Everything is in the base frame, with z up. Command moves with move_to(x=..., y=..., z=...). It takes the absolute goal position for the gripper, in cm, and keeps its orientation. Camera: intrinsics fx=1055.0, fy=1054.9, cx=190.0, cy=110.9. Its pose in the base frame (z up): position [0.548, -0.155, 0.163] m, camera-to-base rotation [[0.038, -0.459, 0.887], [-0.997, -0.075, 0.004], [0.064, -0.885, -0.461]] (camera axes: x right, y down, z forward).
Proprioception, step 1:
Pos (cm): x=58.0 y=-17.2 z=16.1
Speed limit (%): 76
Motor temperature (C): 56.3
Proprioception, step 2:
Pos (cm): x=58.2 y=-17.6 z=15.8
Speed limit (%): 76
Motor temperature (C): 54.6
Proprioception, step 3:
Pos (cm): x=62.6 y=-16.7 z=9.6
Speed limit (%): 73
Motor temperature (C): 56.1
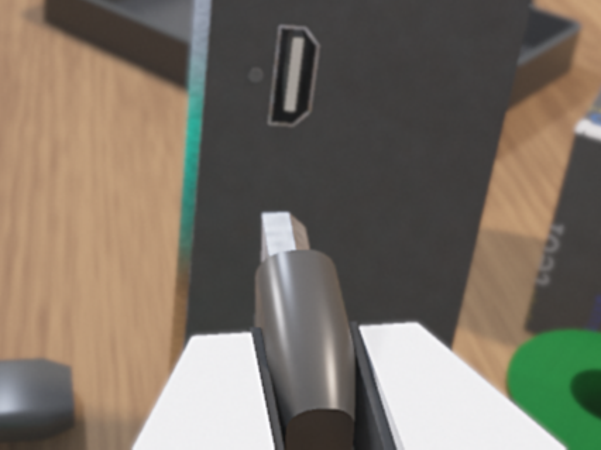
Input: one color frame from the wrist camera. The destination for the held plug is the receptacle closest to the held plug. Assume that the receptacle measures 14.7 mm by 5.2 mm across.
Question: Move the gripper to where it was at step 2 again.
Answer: move_to(x=58.2, y=-17.6, z=15.8)
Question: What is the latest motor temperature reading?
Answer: 56.1 C
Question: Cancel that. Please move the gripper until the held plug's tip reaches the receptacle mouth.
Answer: move_to(x=66.4, y=-17.0, z=10.0)
